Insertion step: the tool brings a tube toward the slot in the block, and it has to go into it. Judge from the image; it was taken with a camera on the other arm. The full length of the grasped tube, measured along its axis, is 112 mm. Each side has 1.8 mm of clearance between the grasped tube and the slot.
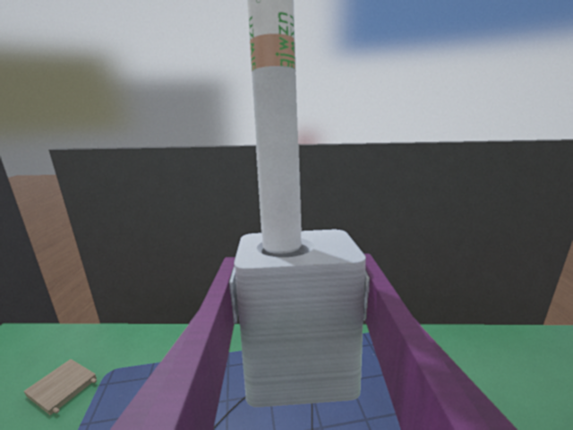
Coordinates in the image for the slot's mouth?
(285, 246)
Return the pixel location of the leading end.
(282, 247)
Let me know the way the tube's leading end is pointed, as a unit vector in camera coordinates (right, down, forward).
[0.04, 0.97, 0.23]
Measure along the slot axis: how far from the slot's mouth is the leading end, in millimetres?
0.3 mm
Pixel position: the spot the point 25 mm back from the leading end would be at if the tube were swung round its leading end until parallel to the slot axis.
(279, 174)
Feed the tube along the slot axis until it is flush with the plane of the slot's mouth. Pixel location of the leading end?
(282, 247)
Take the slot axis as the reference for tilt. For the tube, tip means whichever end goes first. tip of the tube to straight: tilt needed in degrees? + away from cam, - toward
+2°
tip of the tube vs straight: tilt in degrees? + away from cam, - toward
-2°
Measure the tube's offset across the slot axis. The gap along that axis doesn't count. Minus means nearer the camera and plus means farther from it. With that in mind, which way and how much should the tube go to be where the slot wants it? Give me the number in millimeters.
+1.5 mm
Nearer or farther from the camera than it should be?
nearer
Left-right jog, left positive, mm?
-1.0 mm
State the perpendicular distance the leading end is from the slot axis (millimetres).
1.8
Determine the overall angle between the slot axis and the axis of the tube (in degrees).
2
